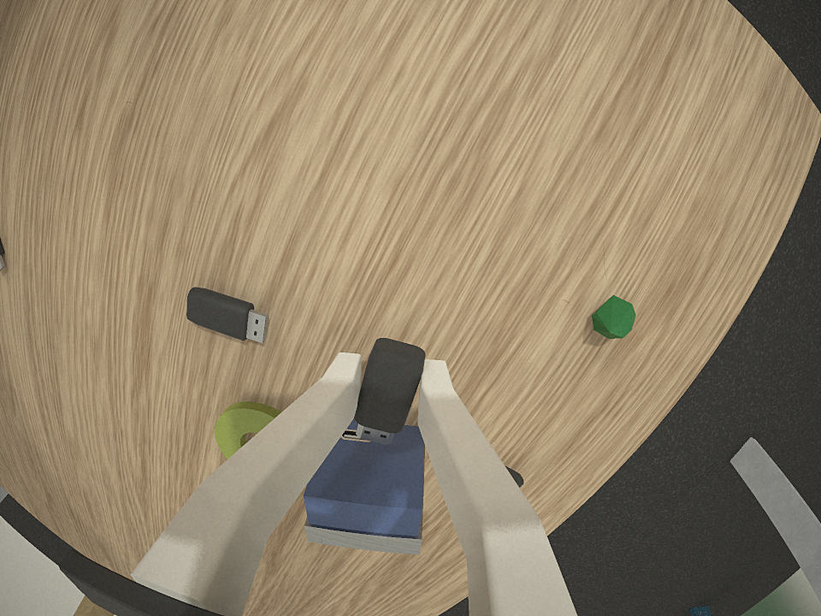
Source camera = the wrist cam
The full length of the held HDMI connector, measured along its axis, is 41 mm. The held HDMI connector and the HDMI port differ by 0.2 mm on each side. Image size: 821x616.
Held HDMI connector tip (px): (373, 438)
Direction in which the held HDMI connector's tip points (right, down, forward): [-0.26, 0.88, 0.40]
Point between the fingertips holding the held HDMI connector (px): (390, 376)
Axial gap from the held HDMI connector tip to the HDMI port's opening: 11.8 mm
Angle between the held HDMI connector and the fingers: 89.0 degrees
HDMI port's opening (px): (357, 435)
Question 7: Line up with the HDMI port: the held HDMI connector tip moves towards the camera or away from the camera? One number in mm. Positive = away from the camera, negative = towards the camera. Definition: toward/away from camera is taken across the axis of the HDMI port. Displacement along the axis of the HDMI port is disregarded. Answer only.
14.7
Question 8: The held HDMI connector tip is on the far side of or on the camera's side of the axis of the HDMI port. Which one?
Camera's side
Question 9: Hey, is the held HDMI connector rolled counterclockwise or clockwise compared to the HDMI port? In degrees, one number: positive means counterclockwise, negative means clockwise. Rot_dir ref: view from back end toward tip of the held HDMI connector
0.2
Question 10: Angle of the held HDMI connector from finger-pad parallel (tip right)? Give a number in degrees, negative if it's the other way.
-11.7
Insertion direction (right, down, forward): [-0.06, 0.92, 0.38]
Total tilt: 11.7 degrees
